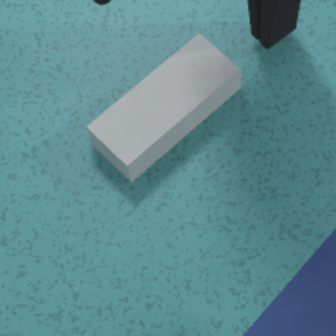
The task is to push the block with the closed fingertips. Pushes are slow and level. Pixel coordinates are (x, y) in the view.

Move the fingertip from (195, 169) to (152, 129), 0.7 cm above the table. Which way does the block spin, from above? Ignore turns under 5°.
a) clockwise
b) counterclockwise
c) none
a
